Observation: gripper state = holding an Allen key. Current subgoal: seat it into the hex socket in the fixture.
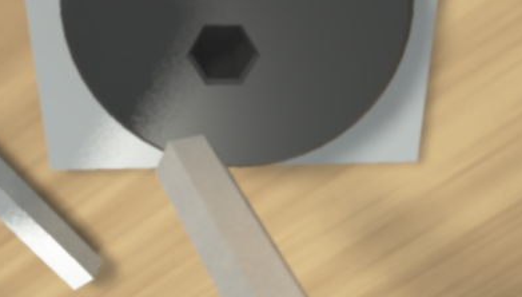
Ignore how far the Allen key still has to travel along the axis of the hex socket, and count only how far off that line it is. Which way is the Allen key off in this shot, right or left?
It's off to the left.
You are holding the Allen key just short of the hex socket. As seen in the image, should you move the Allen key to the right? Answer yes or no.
Yes
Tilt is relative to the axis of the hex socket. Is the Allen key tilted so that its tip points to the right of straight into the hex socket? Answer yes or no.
no
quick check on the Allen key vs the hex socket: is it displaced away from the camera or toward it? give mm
toward the camera, 0.8 mm
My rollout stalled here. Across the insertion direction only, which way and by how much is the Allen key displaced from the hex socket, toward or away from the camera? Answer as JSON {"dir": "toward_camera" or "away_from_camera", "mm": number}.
{"dir": "toward_camera", "mm": 0.8}
